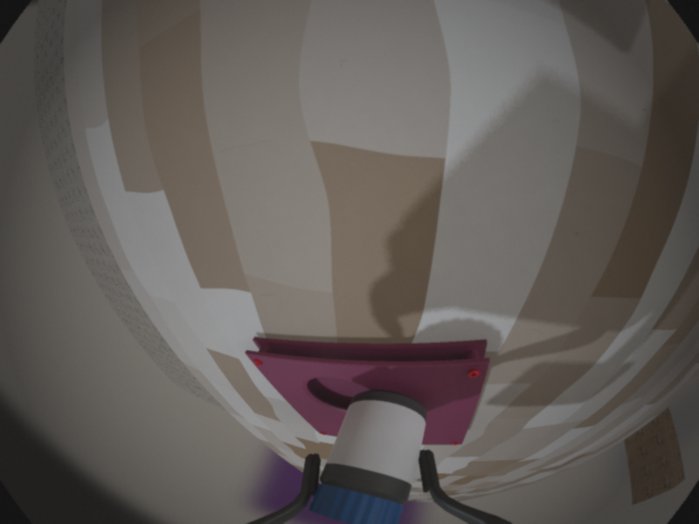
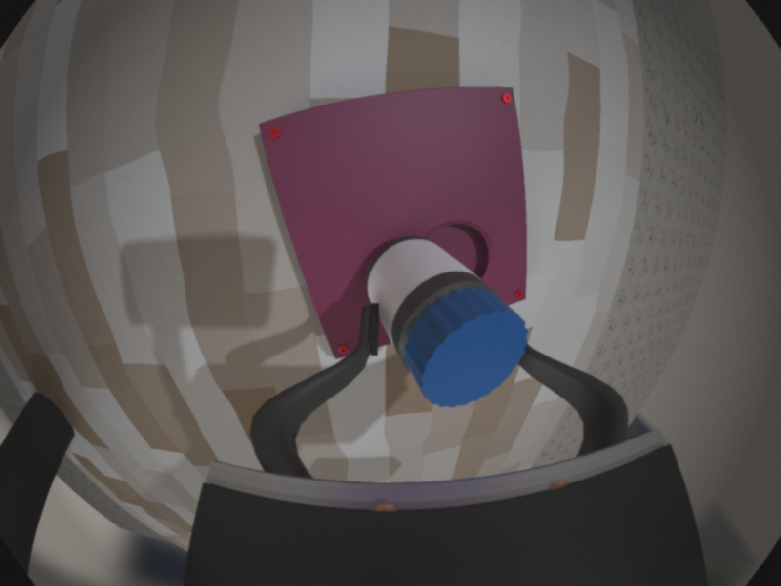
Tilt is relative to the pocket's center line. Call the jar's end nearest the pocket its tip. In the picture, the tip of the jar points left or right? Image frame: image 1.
right

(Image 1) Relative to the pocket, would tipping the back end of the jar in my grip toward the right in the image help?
Yes

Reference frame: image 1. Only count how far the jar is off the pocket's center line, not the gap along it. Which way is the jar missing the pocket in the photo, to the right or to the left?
It's missing it to the right.

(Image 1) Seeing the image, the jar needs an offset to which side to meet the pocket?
The left

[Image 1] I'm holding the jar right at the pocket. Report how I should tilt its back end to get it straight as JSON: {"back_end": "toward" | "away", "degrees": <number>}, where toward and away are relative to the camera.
{"back_end": "away", "degrees": 3}

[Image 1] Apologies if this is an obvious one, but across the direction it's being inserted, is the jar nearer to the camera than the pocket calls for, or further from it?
nearer

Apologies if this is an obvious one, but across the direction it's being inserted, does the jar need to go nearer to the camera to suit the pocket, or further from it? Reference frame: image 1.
further
